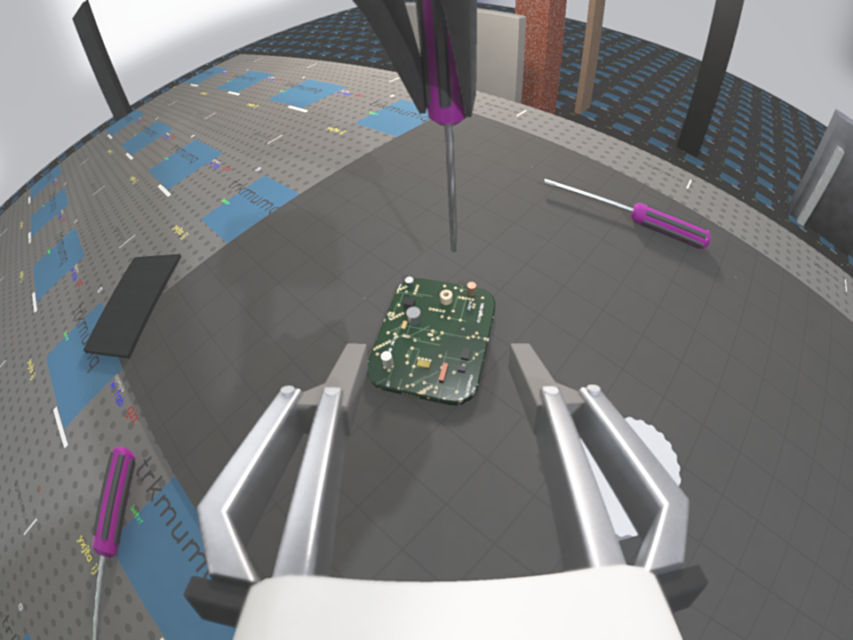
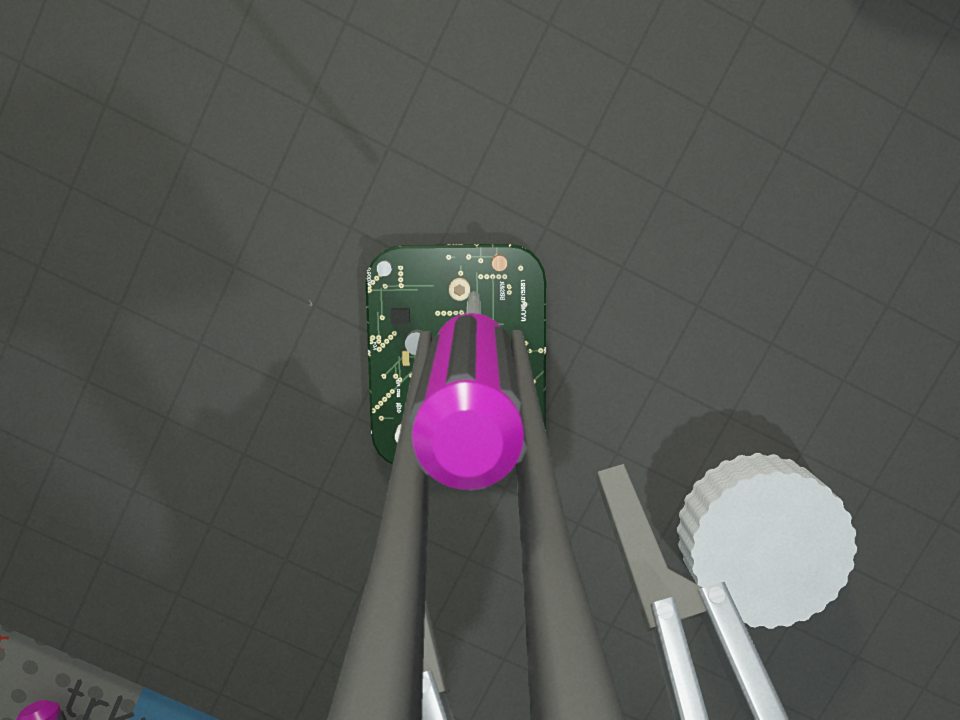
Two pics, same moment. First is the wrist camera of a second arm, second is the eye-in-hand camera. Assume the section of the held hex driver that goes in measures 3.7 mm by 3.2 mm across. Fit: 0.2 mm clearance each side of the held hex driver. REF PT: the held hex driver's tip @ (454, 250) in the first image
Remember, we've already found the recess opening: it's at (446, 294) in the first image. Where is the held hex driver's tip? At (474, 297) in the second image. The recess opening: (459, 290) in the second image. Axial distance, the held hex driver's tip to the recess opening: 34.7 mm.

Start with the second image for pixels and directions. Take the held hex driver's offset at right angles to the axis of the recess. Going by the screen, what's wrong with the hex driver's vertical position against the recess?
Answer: It's high

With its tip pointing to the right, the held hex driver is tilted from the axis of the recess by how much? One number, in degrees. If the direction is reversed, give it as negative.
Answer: +1

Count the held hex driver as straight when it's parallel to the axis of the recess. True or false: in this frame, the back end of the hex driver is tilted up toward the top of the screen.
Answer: False

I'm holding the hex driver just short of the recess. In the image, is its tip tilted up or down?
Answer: Up

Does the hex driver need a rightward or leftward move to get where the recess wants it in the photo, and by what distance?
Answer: Leftward, 5 mm

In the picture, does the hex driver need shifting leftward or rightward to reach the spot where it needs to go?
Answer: It needs shifting leftward.
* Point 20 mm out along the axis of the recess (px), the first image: (445, 270)
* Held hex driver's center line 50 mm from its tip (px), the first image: (450, 169)
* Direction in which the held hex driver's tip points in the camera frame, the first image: [0.08, 0.57, 0.82]
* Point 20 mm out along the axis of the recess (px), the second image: (458, 297)
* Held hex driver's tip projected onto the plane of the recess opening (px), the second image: (473, 284)
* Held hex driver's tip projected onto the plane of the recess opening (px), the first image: (454, 293)
